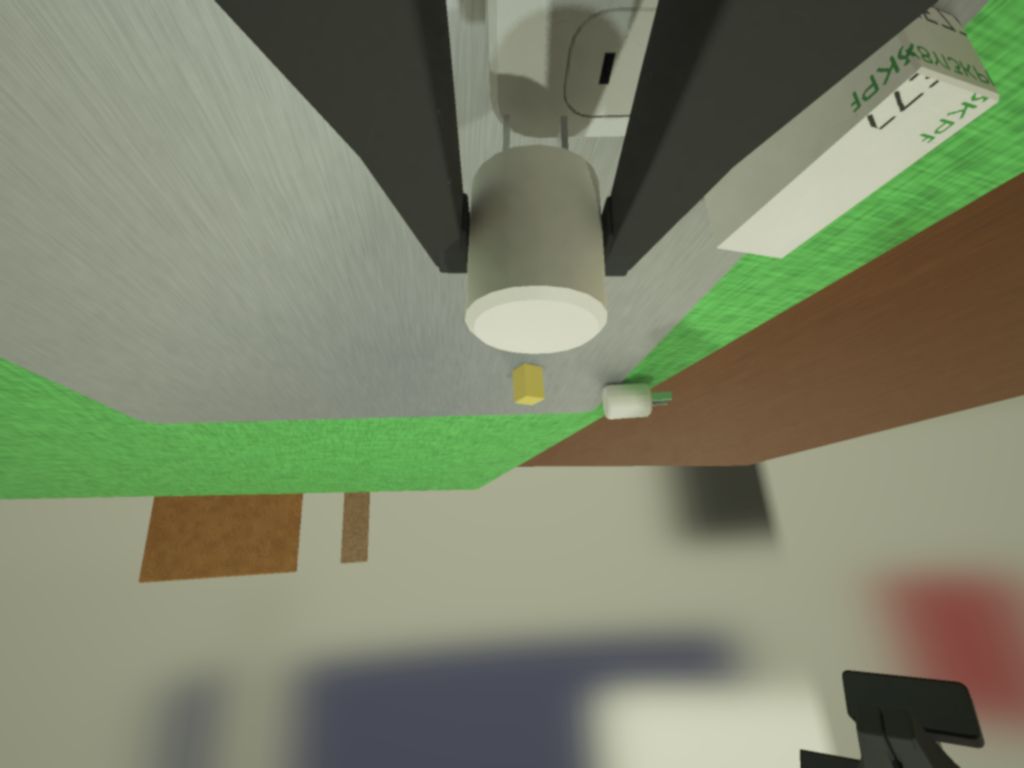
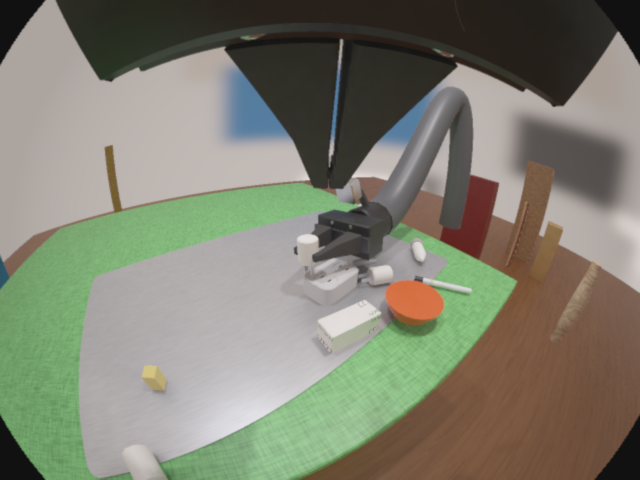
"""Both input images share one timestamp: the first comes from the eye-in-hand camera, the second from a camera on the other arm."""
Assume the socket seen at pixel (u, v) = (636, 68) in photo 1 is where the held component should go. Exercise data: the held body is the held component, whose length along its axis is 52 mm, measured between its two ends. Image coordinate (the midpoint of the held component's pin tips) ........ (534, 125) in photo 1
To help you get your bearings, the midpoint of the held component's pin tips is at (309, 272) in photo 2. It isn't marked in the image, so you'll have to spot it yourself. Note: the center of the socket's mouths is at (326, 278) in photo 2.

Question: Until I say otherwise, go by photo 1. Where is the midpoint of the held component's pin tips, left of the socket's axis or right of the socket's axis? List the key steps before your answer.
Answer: Tip at (534, 125), socket at (636, 68)
Gap along the axis ≈ 4.4 mm
Pushed straight in, it lands at (533, 111)
Its miss has a component of 109.2 px left
Scale that way ≈ 4.64 px/mm
Offset = 109.2 / 4.64 = 23.5 mm
Answer: left
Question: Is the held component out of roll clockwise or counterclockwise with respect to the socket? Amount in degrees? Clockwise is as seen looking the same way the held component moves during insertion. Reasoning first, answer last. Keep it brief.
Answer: Across its tip, its midline runs from (503, 125) to (565, 126)
Matched to the socket, that would run from (503, 124) to (565, 126)
So it's rolled about 0°
Answer: 0°
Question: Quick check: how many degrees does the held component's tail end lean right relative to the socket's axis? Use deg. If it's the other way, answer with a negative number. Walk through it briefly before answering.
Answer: Tip at (534, 125)
50 mm back along its center line: (535, 322)
If it were straight, that would be at (554, 321)
The difference has a component of 18.6 px left
At about 5.12 px/mm, that's 18.6 / 5.12 = 3.6 mm
Its tail end leans asin(3.6 / 50) = 4° that way, so its tip points right
Answer: -4
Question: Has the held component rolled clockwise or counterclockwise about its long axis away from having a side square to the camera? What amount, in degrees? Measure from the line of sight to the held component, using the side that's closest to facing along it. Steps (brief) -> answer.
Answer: Across its tip, its midline runs from (503, 125) to (565, 126)
Square to the camera, that would run from (503, 126) to (565, 124)
So it's rolled about 4° clockwise
Answer: clockwise, 4°
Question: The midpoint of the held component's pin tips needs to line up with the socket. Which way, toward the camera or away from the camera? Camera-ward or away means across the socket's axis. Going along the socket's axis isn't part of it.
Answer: toward
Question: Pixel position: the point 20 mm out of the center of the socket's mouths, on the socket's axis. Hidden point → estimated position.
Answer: (651, 140)
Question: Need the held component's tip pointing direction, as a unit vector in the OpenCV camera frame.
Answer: [0.01, -0.94, 0.33]
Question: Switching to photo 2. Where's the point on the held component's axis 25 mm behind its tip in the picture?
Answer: (308, 256)
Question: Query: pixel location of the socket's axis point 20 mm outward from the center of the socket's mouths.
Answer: (326, 266)
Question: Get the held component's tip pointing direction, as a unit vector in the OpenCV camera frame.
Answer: [0.03, 0.92, 0.38]
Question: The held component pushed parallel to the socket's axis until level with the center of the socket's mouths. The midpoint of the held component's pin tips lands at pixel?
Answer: (309, 275)
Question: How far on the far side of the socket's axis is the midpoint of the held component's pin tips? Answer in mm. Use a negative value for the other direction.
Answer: 6.9
